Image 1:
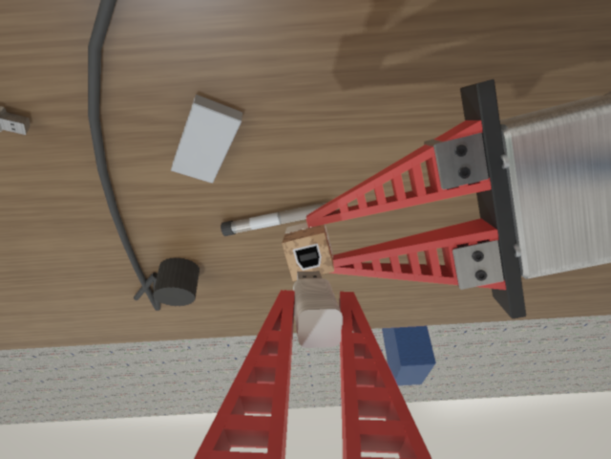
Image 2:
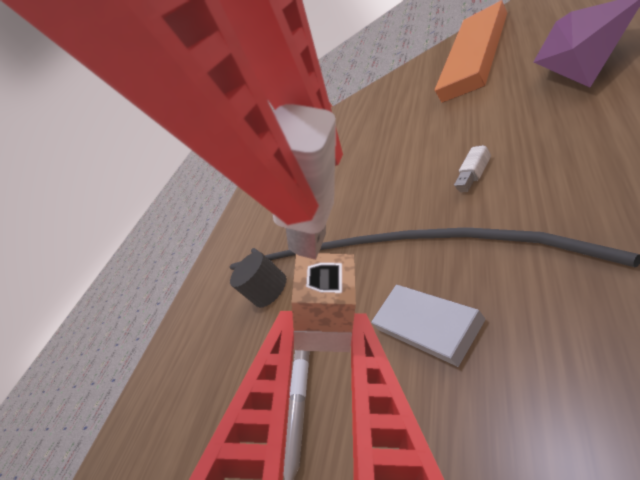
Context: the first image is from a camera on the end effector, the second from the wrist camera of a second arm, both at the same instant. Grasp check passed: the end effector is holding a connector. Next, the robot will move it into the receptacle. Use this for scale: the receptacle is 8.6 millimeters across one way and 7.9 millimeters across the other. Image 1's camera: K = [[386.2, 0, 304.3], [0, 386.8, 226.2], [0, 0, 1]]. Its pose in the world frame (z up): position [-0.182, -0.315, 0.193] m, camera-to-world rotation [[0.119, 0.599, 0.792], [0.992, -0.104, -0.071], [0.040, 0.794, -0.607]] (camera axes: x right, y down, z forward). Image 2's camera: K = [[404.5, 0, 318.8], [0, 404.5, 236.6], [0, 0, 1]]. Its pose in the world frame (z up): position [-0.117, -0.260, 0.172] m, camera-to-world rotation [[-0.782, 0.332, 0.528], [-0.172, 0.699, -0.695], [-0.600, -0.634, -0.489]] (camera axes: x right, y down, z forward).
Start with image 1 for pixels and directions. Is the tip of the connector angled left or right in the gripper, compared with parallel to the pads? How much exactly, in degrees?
left, 7°
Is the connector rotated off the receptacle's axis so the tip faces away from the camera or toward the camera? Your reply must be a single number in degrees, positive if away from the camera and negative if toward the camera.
1
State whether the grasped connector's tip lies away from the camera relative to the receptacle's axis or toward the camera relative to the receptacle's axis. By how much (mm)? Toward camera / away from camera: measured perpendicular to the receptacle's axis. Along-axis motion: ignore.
away, 5 mm
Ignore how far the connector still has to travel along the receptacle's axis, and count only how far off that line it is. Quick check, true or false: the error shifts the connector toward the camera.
False
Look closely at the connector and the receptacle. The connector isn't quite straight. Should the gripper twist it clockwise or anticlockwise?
anticlockwise
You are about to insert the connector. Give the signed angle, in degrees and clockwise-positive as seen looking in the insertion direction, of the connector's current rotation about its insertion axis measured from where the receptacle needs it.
+15°
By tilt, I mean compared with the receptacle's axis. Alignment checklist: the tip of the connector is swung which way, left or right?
left
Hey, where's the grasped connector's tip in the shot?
(308,280)
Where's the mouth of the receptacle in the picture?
(308,257)
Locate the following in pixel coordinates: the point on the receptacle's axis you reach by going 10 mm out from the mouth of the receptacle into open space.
(307,266)
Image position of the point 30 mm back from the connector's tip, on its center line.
(318,321)
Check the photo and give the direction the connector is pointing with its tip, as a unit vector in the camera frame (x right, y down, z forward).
[-0.09, -0.24, 0.97]
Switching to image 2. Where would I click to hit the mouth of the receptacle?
(324,277)
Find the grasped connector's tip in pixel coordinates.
(306,243)
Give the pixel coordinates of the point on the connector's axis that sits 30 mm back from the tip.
(299,145)
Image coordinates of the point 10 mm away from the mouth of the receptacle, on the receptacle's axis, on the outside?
(325,250)
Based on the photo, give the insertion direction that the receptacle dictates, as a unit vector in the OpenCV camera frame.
[-0.01, 0.70, 0.71]
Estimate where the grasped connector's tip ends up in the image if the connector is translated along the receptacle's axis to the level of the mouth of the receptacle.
(307,273)
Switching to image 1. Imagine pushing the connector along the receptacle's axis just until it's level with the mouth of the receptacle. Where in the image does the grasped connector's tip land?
(308,268)
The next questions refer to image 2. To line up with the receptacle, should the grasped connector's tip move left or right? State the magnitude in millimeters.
right, 4 mm
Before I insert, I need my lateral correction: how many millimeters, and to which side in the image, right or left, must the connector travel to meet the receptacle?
4 mm, right
